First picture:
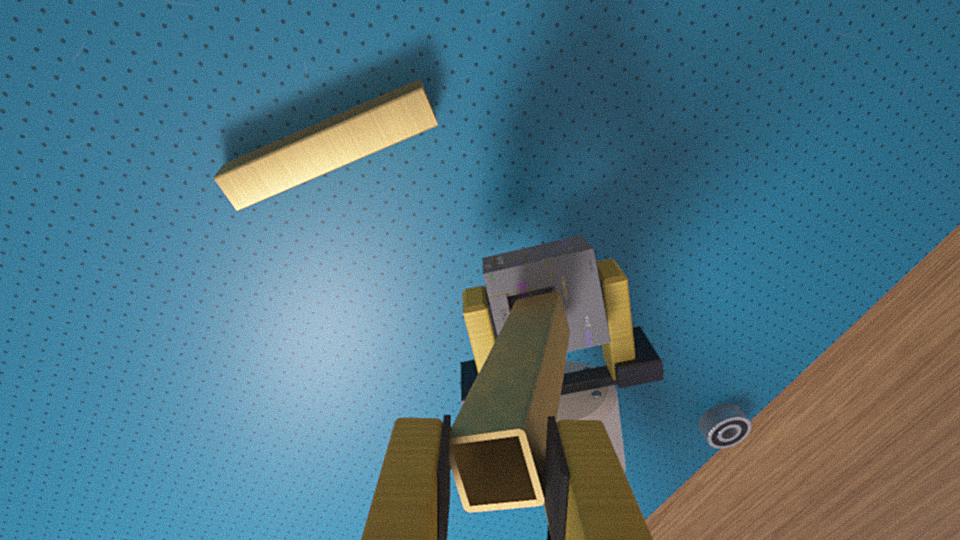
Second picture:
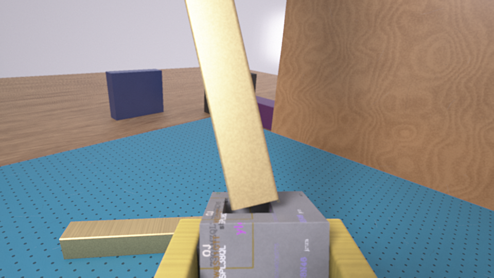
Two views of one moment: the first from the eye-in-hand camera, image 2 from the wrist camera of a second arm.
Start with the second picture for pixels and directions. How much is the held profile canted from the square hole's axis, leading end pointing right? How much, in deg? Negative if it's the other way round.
13
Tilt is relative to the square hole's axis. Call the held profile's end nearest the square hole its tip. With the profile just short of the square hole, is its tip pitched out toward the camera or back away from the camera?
Out toward the camera
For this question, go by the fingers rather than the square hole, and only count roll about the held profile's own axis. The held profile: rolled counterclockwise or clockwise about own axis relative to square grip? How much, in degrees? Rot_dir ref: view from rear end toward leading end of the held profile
Counterclockwise, 17 degrees
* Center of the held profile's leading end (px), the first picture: [542, 317]
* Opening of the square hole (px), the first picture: [535, 313]
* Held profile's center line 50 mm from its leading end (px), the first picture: [527, 365]
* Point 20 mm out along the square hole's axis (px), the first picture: [540, 330]
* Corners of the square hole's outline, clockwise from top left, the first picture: [506, 296], [554, 285], [564, 330], [516, 341]
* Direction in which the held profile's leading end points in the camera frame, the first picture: [0.22, -0.24, 0.95]
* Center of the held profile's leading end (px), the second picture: [253, 199]
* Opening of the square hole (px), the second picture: [247, 205]
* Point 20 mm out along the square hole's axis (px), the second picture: [247, 161]
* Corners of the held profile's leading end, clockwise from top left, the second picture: [231, 199], [271, 190], [279, 199], [231, 210]
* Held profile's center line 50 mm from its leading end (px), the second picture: [228, 89]
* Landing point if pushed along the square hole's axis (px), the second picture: [253, 205]
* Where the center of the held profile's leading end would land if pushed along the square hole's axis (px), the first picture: [541, 314]
